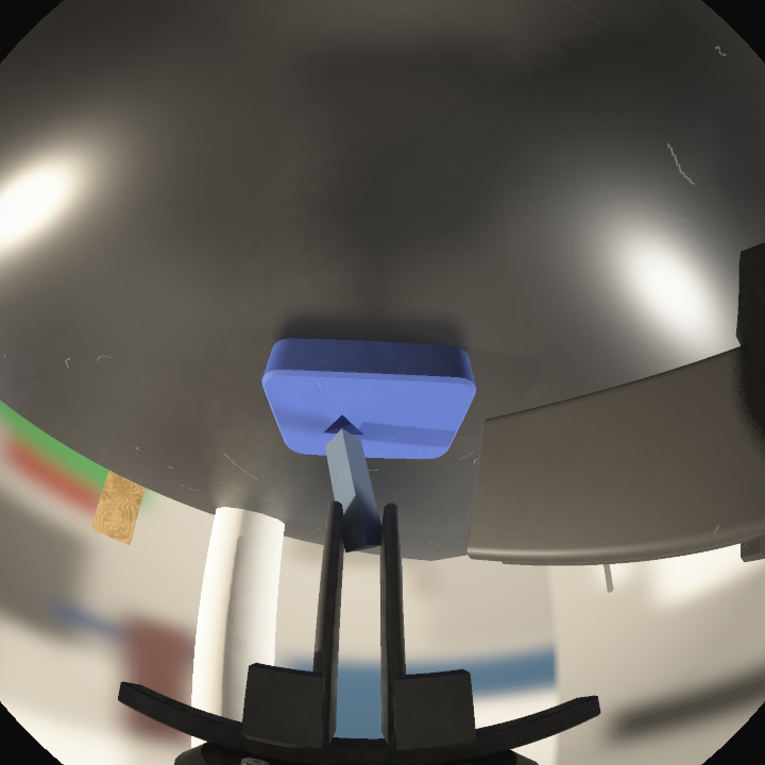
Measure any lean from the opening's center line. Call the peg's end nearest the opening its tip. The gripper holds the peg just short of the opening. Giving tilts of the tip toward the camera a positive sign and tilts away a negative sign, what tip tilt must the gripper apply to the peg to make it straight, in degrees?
-2°

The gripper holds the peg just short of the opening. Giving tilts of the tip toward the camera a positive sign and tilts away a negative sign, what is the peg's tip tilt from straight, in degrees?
+2°

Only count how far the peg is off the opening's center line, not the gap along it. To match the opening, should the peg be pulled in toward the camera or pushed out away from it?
Pulled in

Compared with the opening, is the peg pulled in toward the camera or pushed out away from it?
Pushed out

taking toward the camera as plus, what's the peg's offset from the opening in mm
-2 mm

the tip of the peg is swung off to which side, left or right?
left

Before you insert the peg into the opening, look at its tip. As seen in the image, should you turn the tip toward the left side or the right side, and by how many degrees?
The right side, 14 degrees

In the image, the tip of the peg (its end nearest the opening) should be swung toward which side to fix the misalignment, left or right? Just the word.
right
